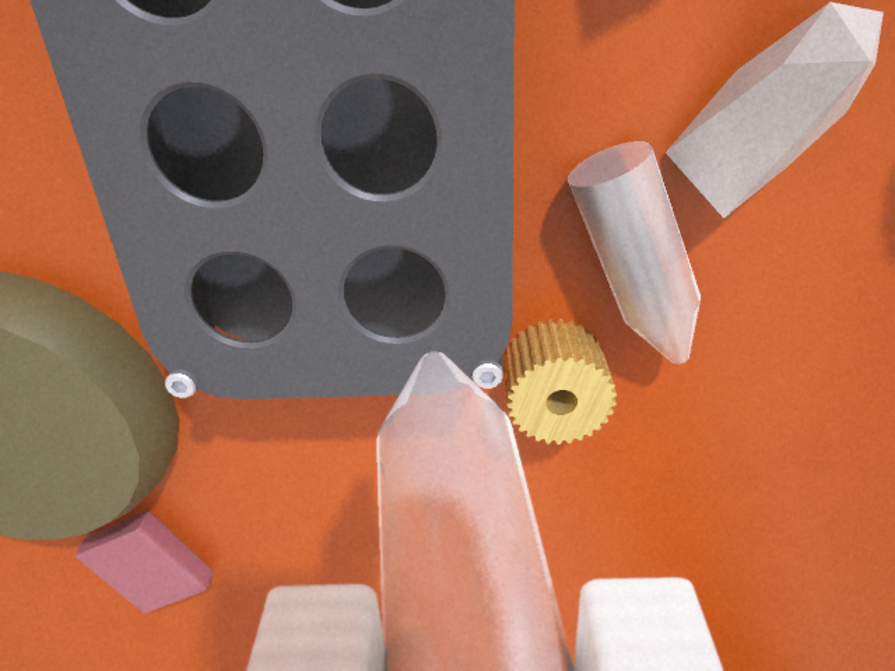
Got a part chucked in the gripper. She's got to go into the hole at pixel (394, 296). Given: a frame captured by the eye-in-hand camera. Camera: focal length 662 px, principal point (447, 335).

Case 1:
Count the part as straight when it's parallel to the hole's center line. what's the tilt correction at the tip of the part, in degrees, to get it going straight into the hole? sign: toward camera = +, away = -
-5°
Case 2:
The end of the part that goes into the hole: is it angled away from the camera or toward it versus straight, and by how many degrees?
Toward the camera, 5°
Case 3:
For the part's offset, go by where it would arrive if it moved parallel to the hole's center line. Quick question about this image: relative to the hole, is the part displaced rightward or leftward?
It's displaced rightward.
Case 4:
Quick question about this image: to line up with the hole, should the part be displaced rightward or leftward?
It should be displaced leftward.
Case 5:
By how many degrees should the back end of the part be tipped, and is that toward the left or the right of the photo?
8°, toward the left.
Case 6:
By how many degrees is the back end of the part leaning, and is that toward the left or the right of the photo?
8°, toward the right.
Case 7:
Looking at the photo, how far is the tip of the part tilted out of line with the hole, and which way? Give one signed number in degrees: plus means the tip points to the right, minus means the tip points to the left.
-8°
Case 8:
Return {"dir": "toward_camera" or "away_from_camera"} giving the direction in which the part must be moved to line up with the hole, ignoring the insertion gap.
{"dir": "away_from_camera"}
